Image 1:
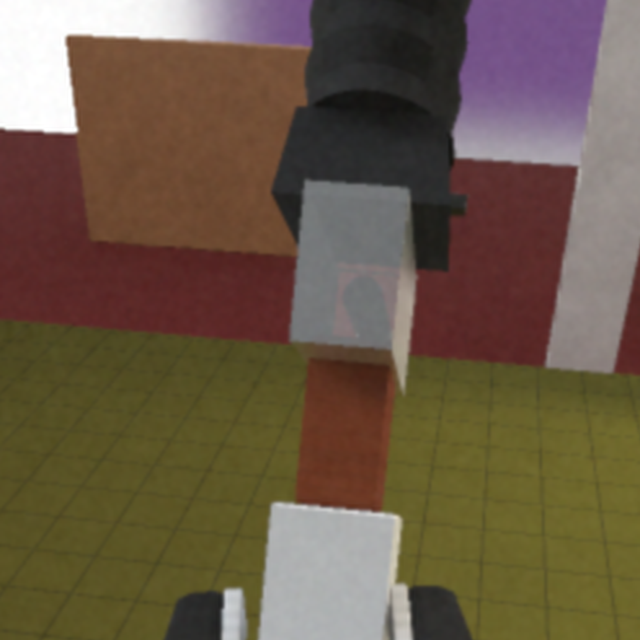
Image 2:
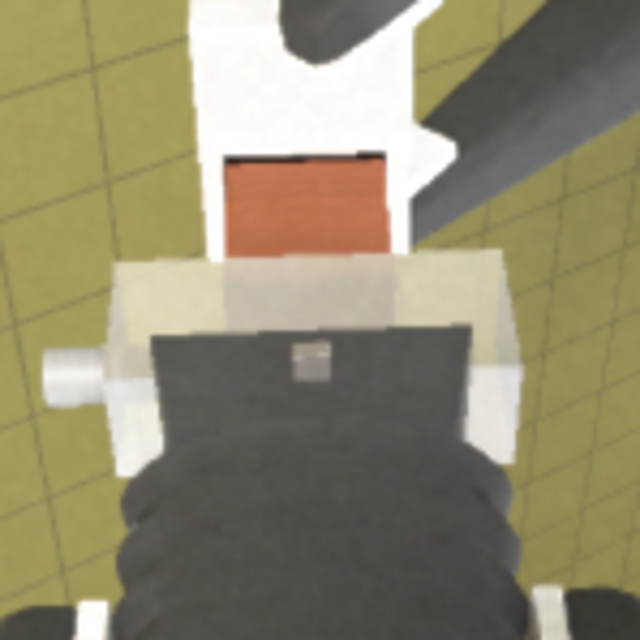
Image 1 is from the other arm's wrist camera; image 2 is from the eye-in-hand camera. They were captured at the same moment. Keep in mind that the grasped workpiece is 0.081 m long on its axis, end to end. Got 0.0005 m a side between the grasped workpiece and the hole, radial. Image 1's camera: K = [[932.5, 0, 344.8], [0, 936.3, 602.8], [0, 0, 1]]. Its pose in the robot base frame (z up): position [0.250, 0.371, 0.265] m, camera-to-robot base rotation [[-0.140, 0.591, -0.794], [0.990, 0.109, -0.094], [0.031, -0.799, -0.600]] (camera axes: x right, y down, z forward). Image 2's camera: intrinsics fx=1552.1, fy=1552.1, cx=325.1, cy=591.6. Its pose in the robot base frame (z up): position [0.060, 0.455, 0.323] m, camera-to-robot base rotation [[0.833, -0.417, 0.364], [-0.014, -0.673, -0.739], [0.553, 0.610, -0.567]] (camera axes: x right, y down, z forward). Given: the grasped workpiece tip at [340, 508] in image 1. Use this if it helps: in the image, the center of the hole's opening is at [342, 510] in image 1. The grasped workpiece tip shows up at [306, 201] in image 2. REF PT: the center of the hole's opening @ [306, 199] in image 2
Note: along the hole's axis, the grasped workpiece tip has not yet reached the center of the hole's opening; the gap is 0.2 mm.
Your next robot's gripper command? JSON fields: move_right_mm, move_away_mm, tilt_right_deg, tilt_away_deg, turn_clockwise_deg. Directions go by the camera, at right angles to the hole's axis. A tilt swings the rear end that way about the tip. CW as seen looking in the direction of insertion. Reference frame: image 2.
{"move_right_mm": 0.0, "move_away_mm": -0.2, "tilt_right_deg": 0, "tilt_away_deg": 0, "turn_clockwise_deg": 0}

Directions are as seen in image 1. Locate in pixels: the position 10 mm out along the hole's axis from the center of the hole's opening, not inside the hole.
[349, 438]

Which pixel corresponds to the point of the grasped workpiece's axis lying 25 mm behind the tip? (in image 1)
[359, 326]

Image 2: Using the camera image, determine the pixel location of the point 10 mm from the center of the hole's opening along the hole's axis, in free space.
[308, 252]

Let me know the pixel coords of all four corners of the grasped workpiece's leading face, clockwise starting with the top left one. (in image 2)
[229, 164], [380, 159], [380, 237], [235, 242]

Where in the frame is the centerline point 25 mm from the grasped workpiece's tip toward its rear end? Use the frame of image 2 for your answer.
[311, 343]

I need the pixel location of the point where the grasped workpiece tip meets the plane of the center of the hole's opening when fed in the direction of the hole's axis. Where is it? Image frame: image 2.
[306, 200]

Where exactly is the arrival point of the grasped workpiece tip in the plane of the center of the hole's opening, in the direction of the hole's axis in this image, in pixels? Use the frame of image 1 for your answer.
[340, 510]

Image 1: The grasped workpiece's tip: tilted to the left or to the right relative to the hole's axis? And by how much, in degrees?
0°
